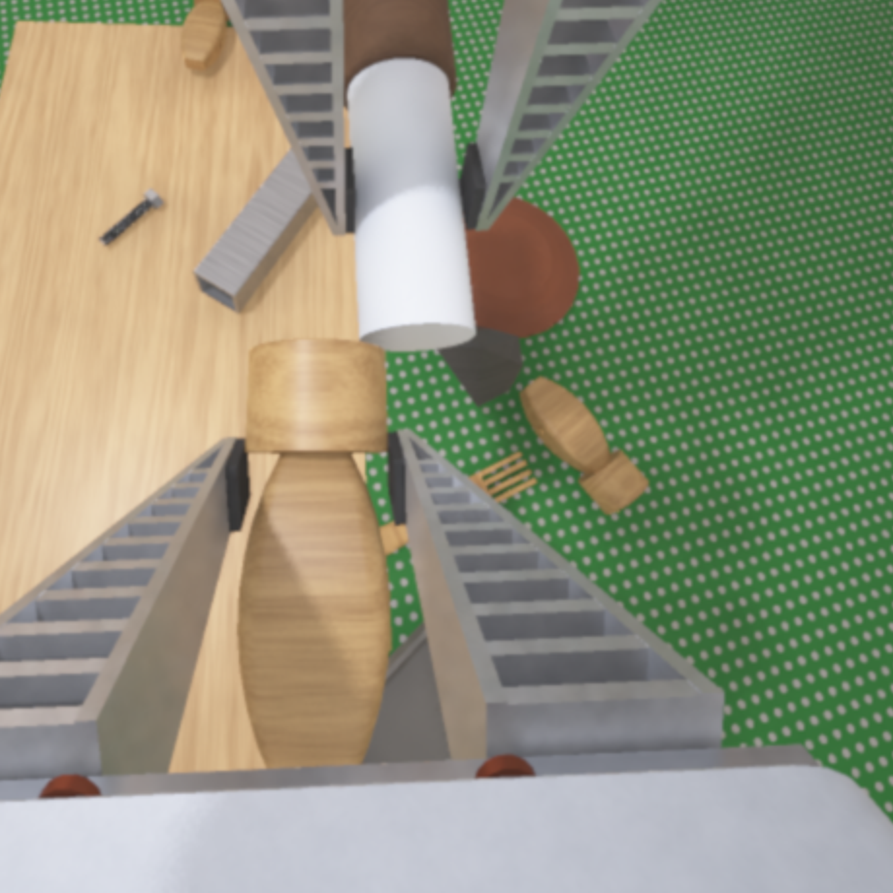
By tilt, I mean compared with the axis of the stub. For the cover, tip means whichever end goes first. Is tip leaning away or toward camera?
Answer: toward
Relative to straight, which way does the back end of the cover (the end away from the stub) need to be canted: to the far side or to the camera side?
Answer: Camera side
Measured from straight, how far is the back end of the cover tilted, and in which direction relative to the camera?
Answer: 2°, away from the camera
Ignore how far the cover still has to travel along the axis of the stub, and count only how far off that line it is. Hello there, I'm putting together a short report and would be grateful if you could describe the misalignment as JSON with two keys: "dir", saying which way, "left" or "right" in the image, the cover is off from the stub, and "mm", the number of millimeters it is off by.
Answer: {"dir": "left", "mm": 21.7}
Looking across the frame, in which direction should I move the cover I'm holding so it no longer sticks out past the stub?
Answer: To the right.
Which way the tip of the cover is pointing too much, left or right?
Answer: It points too much to the right.
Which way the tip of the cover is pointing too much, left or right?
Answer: It points too much to the right.
